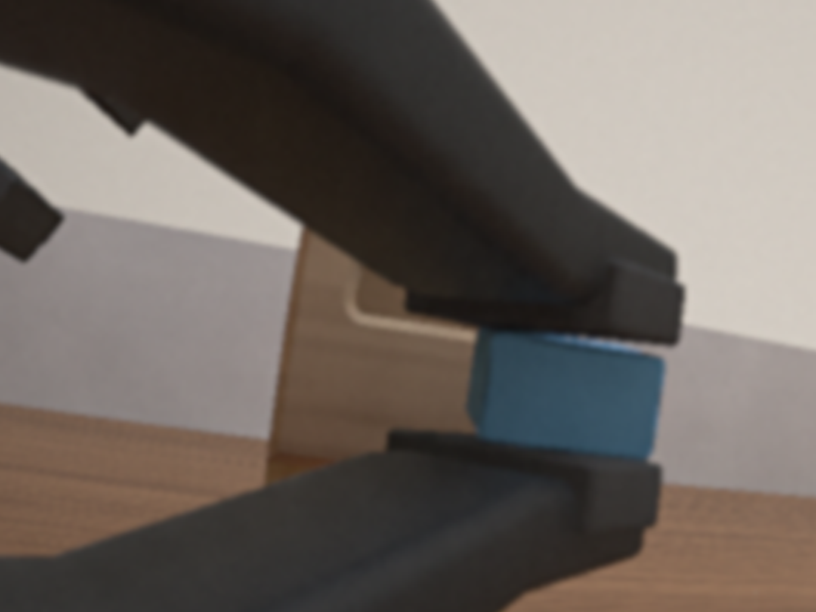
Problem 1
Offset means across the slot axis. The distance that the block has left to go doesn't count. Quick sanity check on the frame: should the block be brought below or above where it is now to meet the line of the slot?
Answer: Above

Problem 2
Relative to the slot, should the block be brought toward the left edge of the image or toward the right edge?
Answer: It should be brought toward the left edge.

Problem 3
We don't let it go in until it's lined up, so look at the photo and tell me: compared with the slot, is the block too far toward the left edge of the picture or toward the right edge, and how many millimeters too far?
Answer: Toward the right edge, 13 mm

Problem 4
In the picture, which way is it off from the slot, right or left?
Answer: right

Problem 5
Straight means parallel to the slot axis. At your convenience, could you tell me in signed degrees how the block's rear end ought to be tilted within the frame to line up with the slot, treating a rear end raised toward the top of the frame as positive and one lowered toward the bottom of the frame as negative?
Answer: +4°

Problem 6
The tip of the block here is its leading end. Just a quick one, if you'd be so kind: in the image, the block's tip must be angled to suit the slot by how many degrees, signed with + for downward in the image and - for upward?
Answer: +4°
